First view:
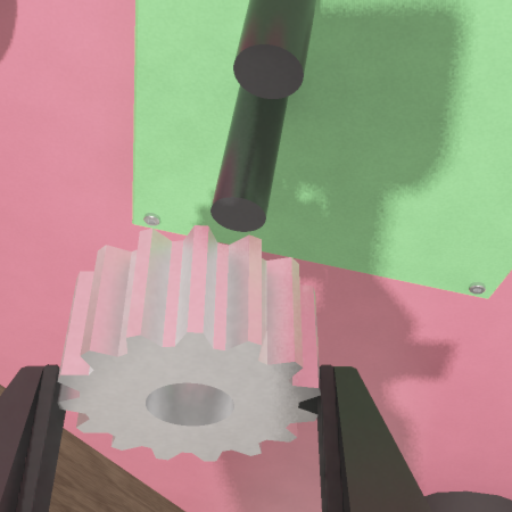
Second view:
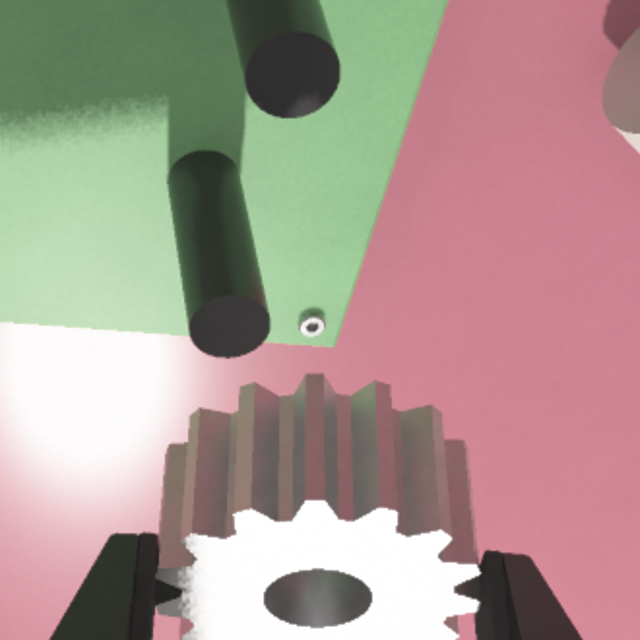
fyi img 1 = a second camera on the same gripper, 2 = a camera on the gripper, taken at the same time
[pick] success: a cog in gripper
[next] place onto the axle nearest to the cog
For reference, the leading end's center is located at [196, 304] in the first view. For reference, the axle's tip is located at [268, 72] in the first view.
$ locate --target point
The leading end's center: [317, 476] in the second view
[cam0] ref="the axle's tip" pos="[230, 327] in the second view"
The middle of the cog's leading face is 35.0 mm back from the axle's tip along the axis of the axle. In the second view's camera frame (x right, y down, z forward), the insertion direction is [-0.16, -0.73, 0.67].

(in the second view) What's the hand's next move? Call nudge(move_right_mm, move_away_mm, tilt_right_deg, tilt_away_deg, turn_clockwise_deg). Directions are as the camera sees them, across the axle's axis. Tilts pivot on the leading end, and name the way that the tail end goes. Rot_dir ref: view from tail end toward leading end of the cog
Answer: nudge(-6.4, 8.5, 9, -3, 0)
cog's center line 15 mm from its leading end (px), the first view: [190, 405]
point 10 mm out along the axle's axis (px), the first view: [258, 121]
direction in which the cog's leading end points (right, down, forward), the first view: [-0.01, -0.79, 0.62]
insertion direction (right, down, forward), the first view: [0.14, -0.83, 0.54]
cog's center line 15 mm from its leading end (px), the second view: [317, 598]
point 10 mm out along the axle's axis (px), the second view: [239, 381]
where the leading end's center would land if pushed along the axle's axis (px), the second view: [270, 266]
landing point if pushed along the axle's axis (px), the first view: [239, 116]
